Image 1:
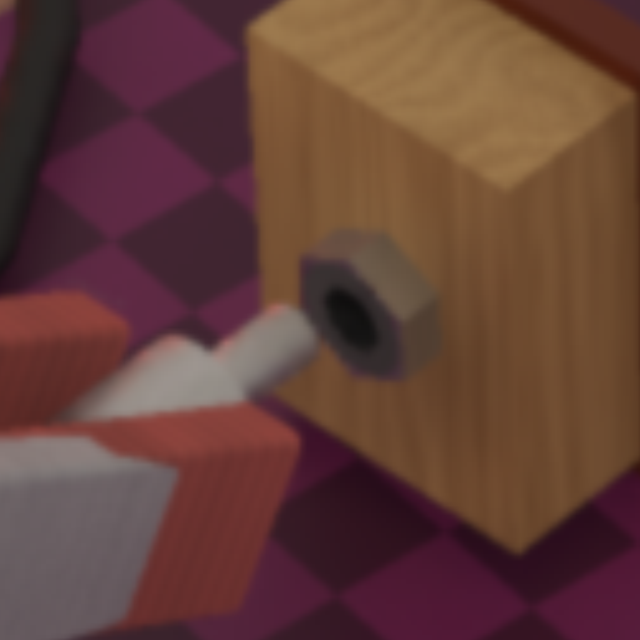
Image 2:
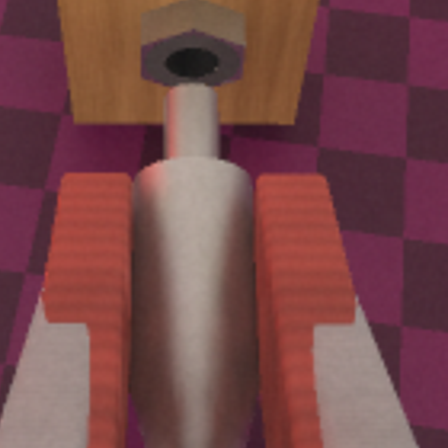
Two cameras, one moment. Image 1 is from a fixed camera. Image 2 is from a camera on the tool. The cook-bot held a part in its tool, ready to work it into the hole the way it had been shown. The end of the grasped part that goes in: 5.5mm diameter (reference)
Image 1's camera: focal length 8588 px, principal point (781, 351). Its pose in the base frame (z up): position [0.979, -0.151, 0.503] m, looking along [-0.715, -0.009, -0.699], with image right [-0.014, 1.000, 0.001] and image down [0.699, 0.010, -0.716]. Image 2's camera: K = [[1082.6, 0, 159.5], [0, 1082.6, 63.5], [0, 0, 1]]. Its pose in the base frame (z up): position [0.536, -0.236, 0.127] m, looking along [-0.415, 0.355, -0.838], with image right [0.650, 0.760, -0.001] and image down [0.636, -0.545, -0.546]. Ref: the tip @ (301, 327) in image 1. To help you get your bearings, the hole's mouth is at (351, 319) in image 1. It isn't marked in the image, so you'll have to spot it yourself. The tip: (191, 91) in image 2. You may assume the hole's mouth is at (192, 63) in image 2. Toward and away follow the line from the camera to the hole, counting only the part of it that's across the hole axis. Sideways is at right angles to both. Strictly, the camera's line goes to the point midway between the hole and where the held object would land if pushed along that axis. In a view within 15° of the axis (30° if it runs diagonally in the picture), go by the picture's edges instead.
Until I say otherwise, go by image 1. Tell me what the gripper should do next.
Shift the part 2 mm down in the image and 2 mm farther from the camera. Then slide it straight in.
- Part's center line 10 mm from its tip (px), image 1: (212, 394)
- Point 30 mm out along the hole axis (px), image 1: (83, 519)
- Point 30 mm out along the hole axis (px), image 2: (194, 327)
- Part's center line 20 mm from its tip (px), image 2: (193, 270)
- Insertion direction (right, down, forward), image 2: [0.01, -0.84, 0.55]
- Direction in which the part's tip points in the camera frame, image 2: [0.01, -0.84, 0.55]
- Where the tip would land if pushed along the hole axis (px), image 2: (191, 48)
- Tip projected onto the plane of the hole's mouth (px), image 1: (348, 292)

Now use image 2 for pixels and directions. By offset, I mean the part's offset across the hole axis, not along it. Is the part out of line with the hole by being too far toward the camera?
Yes

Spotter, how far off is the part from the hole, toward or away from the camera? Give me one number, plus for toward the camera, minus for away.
+3 mm
